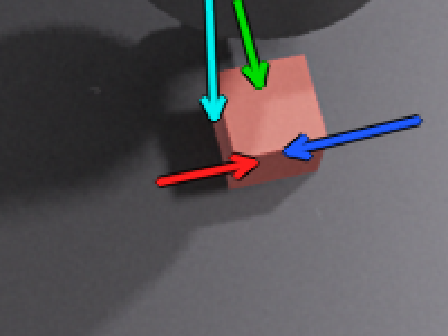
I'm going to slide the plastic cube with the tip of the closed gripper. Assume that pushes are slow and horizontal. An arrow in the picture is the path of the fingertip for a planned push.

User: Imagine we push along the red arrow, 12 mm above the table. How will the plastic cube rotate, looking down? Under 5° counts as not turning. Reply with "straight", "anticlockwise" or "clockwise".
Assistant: anticlockwise
